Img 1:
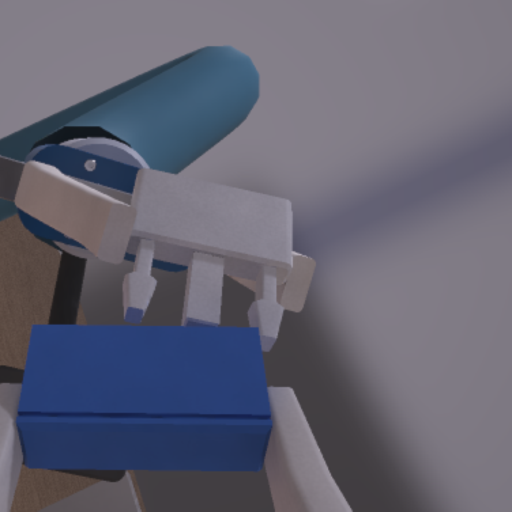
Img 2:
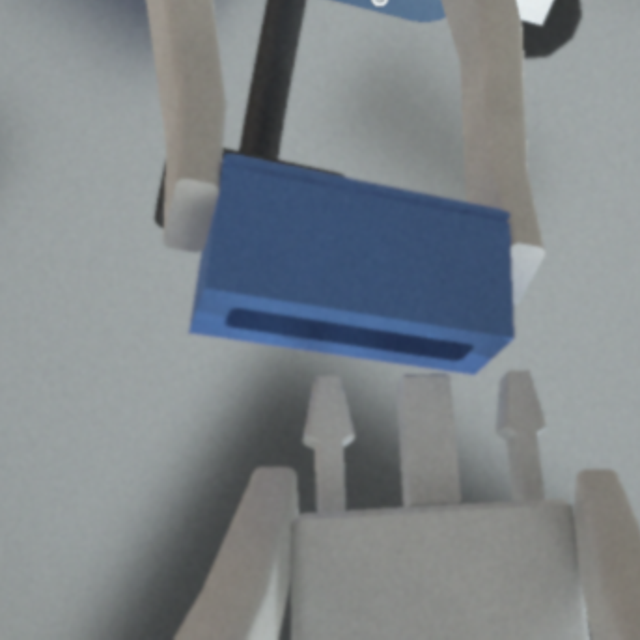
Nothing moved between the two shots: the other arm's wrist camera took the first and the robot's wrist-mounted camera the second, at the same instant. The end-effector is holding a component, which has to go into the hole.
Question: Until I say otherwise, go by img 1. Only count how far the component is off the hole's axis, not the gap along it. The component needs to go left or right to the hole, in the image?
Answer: Left
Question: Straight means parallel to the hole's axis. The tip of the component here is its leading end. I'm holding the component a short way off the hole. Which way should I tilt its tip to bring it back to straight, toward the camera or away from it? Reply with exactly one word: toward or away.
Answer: toward
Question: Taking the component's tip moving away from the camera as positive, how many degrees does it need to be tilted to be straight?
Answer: -5°
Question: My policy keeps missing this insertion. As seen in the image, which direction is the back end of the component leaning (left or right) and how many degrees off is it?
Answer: Right, 7 degrees
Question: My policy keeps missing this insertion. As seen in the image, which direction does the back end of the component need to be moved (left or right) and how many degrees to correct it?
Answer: Left, 7 degrees
